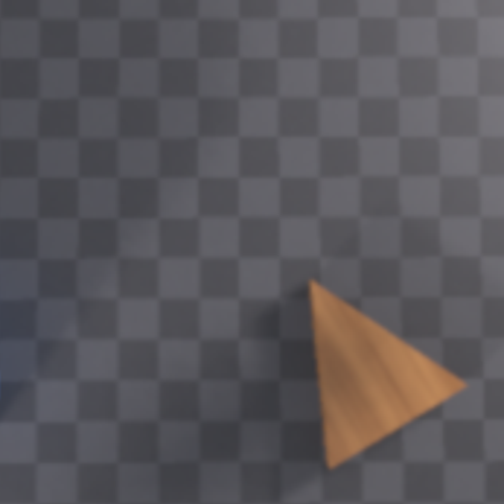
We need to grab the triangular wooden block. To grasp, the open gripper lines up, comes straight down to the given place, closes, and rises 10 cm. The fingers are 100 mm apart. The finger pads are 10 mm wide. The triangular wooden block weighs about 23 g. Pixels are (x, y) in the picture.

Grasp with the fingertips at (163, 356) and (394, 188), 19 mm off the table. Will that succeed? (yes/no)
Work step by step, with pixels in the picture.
Way in: clear.
Between the pads: nothing. They close 4 mm to the side of it.
Answer: no
